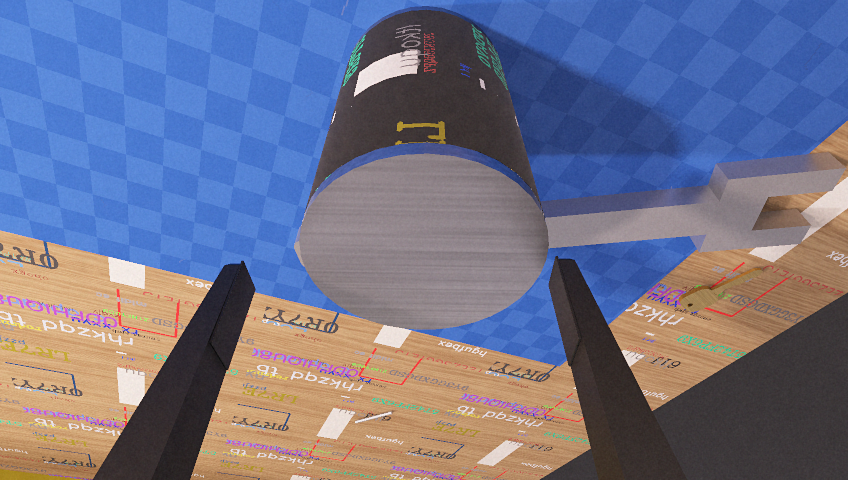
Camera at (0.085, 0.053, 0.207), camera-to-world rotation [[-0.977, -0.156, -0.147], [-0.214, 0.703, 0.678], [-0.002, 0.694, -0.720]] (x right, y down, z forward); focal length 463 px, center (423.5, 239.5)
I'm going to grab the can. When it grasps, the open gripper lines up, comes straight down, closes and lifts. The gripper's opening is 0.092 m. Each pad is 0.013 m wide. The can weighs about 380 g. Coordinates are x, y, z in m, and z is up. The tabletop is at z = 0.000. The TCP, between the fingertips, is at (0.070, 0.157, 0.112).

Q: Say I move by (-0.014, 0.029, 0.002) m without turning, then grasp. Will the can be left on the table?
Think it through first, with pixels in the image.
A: Open fingertips: (294, 338) and (557, 335)
Their height above the table: 0.114 m
Way in: clear.
Between the pads: nothing. They close 0.004 m short of it.
Answer: Yes.
